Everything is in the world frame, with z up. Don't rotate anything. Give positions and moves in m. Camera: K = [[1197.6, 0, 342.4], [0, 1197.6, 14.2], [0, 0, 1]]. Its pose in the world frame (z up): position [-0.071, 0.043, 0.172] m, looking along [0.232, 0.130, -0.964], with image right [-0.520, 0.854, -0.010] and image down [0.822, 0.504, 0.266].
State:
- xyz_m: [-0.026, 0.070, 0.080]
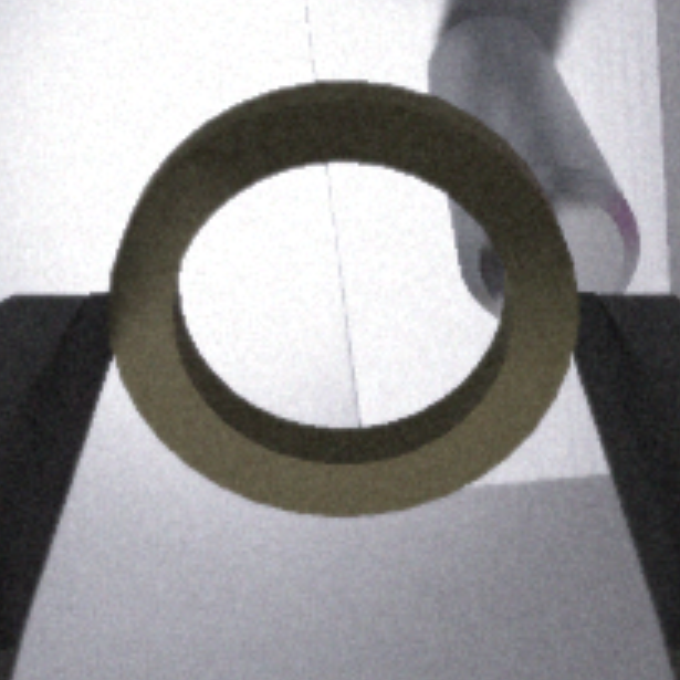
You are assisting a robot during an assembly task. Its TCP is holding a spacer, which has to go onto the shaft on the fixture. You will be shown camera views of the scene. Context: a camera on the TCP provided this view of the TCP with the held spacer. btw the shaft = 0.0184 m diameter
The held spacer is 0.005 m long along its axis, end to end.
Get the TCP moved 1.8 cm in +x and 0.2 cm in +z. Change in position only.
[0.018, 0.000, 0.002]
